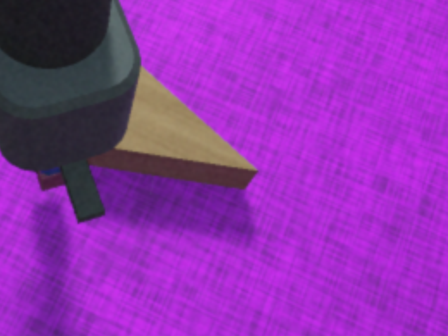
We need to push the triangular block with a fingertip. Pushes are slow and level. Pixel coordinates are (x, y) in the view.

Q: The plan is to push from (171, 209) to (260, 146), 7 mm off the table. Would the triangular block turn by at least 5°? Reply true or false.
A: true
